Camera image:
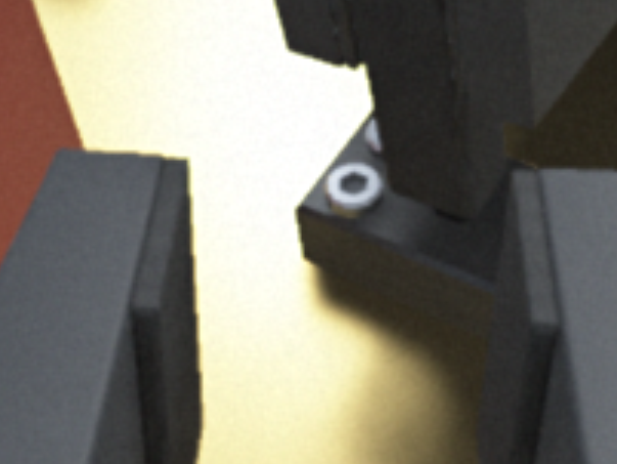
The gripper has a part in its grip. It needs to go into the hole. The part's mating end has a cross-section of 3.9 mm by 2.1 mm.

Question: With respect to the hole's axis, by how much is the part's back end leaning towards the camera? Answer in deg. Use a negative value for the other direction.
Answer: 0
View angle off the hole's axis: 40°
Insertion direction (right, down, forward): [0.07, 0.61, 0.79]
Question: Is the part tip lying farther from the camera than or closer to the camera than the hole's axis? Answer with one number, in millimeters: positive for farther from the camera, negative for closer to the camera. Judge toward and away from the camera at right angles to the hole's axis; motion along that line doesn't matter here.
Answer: 0
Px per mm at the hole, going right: 9.1
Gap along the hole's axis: 1 mm
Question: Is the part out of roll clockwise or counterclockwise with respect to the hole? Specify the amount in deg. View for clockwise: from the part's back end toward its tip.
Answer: 0°
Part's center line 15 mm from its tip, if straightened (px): [449, 110]
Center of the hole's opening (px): [452, 210]
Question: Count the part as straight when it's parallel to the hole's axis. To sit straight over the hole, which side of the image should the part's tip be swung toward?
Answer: Left
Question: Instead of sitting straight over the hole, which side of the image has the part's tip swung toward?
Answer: Right
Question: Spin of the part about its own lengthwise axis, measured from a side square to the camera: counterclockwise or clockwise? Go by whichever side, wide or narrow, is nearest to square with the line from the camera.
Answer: Clockwise
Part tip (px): [452, 206]
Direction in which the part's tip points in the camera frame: [0.15, 0.60, 0.79]
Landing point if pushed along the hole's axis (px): [452, 210]
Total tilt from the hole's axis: 5°
